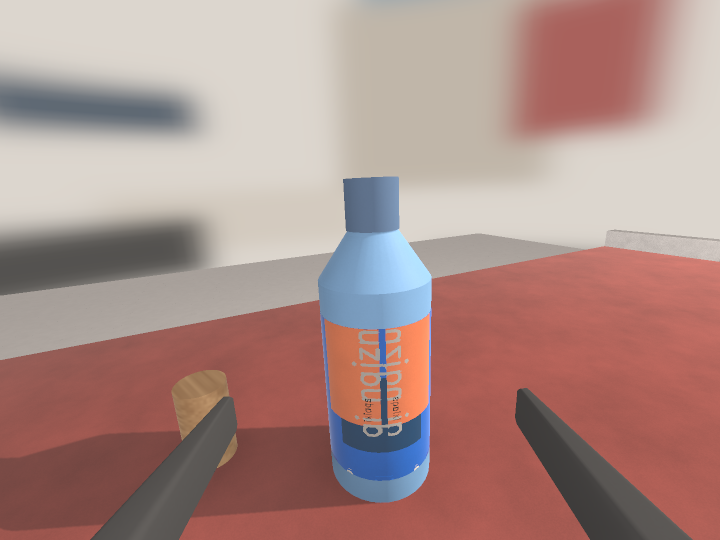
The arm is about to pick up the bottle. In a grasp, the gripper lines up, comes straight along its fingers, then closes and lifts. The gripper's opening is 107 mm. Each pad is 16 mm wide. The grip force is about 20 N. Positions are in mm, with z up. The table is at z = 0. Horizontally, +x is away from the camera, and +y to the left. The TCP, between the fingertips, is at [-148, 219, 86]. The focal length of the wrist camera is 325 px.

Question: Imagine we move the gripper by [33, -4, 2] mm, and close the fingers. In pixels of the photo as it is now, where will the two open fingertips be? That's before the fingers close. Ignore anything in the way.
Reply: [268, 361] and [492, 354]

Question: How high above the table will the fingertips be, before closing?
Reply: 88 mm

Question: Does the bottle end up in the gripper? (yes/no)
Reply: no
